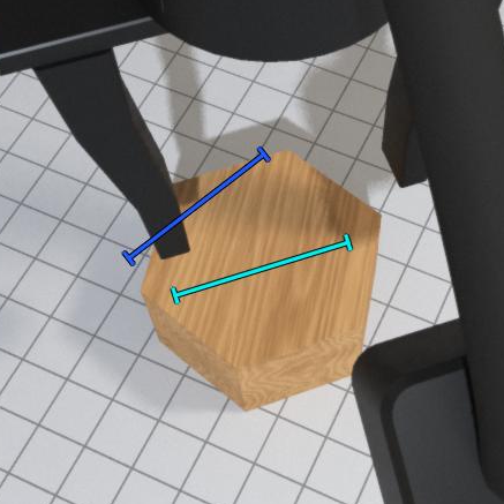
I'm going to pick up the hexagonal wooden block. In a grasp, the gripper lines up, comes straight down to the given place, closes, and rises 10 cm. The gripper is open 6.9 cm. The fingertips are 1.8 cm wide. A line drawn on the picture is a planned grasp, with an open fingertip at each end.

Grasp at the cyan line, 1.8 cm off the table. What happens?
A finger hits the hexagonal wooden block on the way in.
